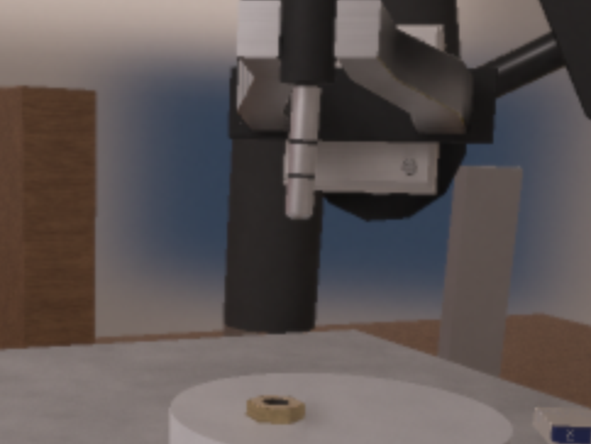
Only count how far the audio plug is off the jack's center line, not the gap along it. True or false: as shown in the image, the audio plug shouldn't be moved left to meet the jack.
False
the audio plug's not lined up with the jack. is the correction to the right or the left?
to the left
